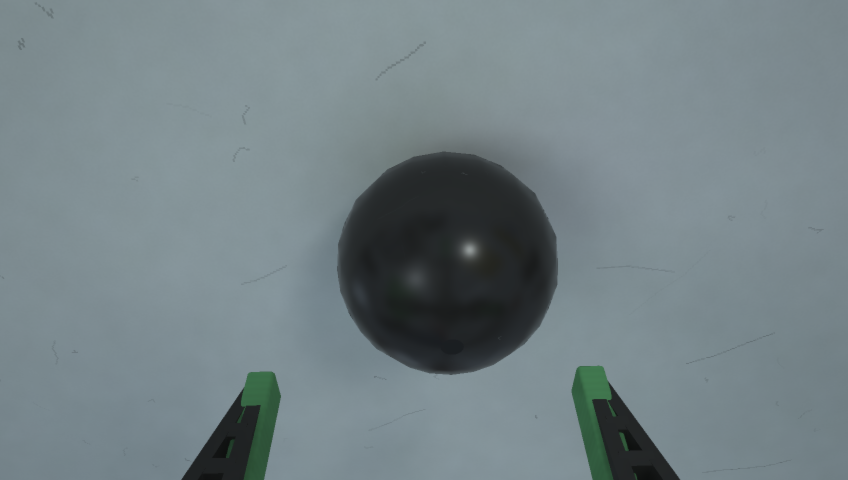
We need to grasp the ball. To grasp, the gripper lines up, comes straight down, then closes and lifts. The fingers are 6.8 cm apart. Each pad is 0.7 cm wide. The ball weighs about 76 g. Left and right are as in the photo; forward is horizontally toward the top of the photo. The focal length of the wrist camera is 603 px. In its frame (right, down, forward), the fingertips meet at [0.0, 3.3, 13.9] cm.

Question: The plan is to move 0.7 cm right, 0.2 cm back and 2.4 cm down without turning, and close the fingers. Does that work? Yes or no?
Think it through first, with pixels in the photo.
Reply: Open fingertips: [323, 313] and [581, 308]
Their height above the table: 5.0 cm
Way in: clear.
The fingers overlap it by 1.2 cm from their tips.
They meet a corner or a slope.
That's too steep for friction to hold.
Answer: No

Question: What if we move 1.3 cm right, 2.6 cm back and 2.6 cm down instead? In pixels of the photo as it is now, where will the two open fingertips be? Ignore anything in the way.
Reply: [352, 365] and [586, 361]

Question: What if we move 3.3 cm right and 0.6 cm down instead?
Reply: [419, 361] and [704, 356]

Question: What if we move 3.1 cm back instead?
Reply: [296, 456] and [554, 452]

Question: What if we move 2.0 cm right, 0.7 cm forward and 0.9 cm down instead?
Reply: [367, 333] and [657, 327]

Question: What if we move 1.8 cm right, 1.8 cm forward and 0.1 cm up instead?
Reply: [350, 334] and [673, 328]

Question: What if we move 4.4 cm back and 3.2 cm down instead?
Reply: [317, 384] and [531, 381]

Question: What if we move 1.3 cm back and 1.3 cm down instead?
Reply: [294, 372] and [555, 367]
